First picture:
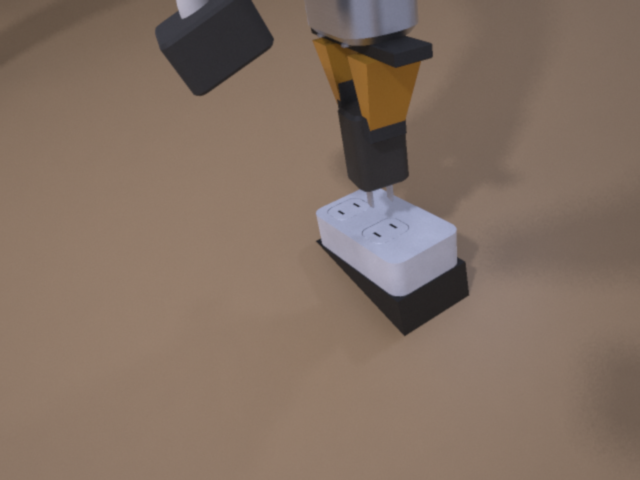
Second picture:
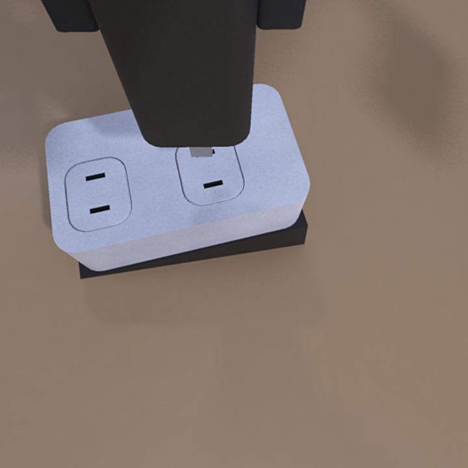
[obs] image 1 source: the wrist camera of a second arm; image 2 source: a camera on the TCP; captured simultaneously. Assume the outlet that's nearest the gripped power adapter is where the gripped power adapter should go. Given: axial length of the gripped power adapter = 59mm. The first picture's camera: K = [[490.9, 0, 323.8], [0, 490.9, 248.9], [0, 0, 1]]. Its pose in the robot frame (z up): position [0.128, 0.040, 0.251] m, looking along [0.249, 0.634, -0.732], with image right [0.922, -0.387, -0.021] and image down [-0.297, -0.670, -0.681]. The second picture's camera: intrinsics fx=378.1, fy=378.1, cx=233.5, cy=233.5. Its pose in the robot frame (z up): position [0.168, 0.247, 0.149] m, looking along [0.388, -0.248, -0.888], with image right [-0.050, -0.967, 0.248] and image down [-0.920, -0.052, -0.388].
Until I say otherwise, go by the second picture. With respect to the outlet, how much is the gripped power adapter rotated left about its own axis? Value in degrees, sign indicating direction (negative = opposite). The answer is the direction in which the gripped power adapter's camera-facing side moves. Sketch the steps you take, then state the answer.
Across its tip, its midline runs from [192, 137] to [212, 137]
Matched to the outlet, that would run from [192, 139] to [212, 135]
So it's rolled about 13° left
So: 13
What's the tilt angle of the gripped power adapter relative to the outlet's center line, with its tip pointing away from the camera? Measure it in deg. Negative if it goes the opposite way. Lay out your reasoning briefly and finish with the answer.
If it were straight, the gripped power adapter would be seen about 35° from end-on
It's seen about 35° from end-on
Its back end leans 35 - 35 = 0°
So: 0
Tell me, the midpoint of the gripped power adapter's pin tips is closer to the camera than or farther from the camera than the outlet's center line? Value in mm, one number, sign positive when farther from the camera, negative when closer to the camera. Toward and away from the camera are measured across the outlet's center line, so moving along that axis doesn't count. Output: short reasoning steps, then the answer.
The second picture: tip at [202, 137], outlet at [209, 168]
The first picture: tip at [381, 202], outlet at [385, 230]
Let g be the gap along the axis, d the offset away from the second picture's camera, and s the offset to the right in the second picture
s ≈ -0.8 mm
In the second picture it looks 9.5 mm out along the axis: 0.5 g + 0.87 d = 9.5
In the first picture it looks 16.6 mm out along the axis: 0.84 g + 0.27 d - 0.47 s = 16.6
Solving: g = 19.4 mm, d = -0.2 mm
So: -0.2
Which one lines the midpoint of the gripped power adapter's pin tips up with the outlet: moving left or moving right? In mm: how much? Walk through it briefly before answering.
Tip at [202, 137], outlet at [209, 168]
Gap along the axis ≈ 19.4 mm
Pushed straight in, it lands at [207, 169]
Its miss has a component of 2.2 px left
Scale that way ≈ 2.86 px/mm
Offset = 2.2 / 2.86 = 0.8 mm
So: right, 0.8 mm
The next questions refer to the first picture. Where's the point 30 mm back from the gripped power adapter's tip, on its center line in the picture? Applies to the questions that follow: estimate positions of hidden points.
[375, 156]
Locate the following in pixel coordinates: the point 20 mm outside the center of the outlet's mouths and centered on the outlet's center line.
[381, 202]
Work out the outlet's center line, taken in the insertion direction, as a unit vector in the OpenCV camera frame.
[0.17, 0.81, 0.56]
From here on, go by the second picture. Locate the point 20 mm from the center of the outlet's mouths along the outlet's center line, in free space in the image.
[204, 135]
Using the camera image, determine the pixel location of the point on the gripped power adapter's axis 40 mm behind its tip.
[185, 22]
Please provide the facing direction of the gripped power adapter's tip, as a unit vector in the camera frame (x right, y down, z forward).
[0.01, 0.34, 0.94]
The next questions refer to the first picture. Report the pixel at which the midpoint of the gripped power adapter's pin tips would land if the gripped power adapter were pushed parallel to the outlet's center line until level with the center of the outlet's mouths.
[384, 229]
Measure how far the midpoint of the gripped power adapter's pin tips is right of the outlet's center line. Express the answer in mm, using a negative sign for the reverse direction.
-0.6
